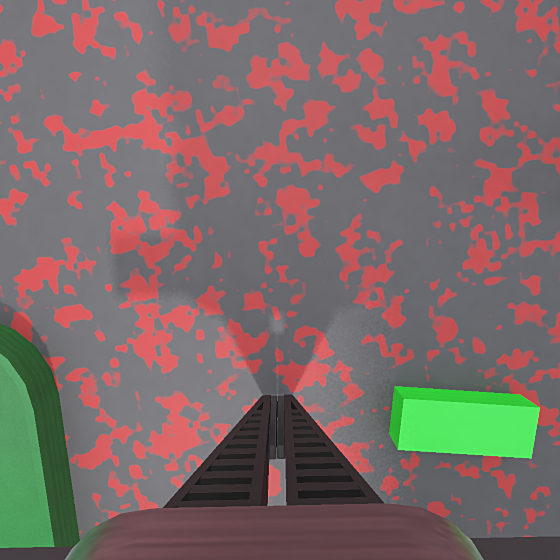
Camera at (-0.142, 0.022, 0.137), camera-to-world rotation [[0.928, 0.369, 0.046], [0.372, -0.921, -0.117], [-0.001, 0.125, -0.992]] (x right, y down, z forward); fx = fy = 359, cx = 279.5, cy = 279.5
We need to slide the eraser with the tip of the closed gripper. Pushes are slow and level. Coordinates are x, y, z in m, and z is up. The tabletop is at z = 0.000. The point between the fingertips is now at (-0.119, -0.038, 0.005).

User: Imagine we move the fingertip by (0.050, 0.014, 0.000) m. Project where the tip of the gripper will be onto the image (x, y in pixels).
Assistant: (409, 414)

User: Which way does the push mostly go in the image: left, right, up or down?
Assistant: right

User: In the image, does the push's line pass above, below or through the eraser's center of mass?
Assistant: Through it

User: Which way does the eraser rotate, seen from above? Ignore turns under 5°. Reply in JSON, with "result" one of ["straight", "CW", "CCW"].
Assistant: {"result": "straight"}
